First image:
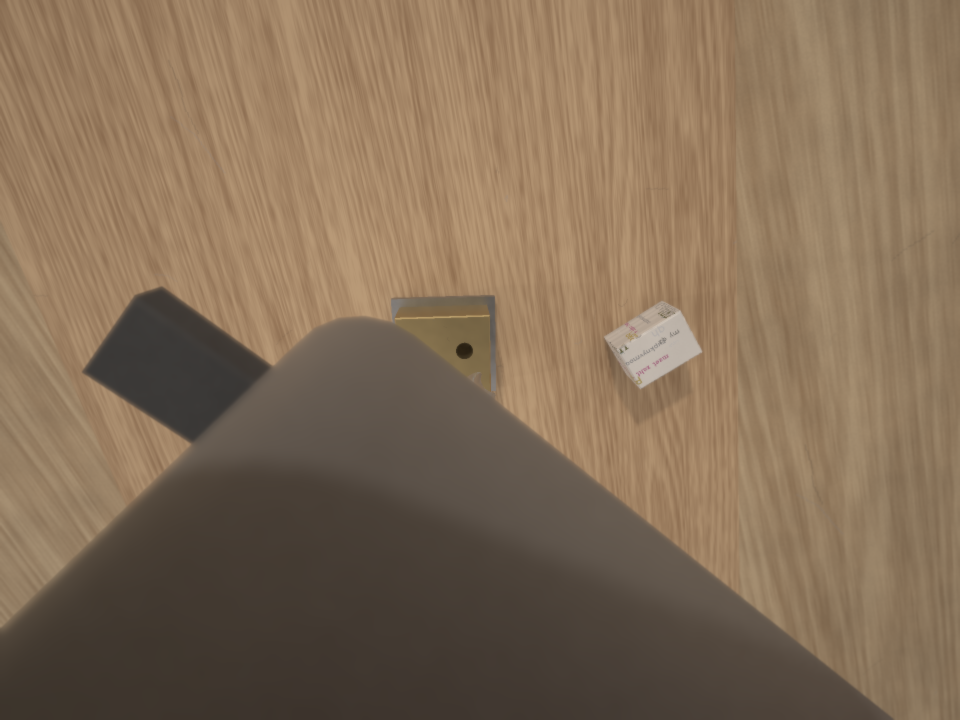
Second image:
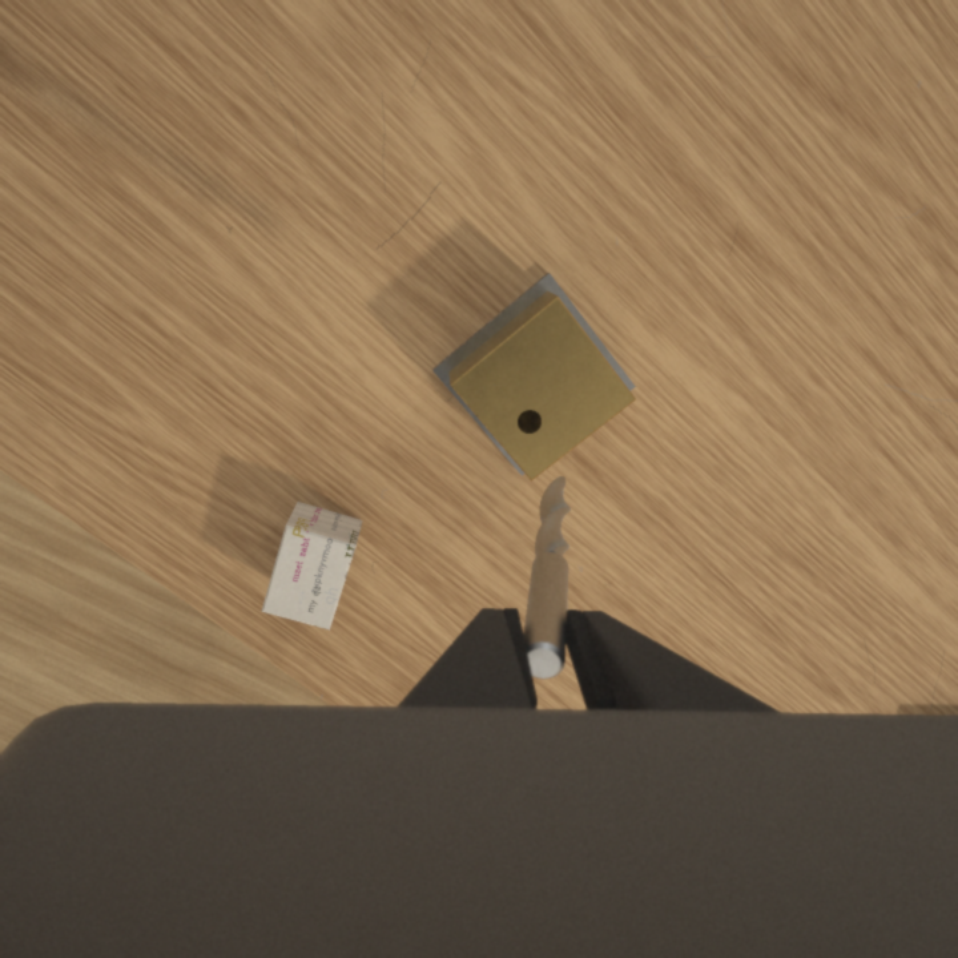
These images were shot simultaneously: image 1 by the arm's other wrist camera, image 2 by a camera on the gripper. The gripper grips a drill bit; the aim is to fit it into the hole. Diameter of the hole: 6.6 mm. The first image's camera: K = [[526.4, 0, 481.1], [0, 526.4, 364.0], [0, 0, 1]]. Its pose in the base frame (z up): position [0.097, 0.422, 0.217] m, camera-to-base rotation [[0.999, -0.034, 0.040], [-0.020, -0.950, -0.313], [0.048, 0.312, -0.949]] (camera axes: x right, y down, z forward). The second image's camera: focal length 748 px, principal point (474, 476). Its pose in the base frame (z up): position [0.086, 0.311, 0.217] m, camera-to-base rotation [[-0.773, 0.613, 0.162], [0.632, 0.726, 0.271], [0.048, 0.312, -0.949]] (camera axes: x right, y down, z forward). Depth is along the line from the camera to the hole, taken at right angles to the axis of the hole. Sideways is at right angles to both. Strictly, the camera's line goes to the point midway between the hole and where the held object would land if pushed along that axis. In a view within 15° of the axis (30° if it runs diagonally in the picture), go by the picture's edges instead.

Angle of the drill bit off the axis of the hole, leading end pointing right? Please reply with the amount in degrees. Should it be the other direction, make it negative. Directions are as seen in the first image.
-11

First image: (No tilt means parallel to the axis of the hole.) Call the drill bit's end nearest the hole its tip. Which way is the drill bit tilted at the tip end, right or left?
Left

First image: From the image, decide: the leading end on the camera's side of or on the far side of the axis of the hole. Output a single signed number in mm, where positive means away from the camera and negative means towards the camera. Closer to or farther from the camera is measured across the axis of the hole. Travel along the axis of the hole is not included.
-3.8

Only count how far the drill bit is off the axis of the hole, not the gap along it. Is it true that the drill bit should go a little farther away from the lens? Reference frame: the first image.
Yes

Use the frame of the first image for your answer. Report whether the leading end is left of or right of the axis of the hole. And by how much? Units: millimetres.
Right, 2.0 mm
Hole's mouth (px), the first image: (464, 350)
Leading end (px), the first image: (472, 378)
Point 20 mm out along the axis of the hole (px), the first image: (465, 367)
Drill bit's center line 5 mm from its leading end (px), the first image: (476, 384)
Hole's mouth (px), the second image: (529, 421)
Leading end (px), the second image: (556, 488)
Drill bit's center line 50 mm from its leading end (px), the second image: (546, 619)
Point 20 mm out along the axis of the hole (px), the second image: (539, 442)
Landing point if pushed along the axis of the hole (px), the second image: (533, 437)
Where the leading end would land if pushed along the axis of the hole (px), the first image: (469, 341)

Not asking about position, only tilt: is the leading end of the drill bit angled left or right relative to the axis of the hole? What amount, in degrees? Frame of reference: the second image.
Right, 12°

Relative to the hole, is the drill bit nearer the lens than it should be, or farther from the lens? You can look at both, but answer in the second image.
Farther

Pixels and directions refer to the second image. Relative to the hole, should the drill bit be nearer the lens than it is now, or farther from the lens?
Nearer
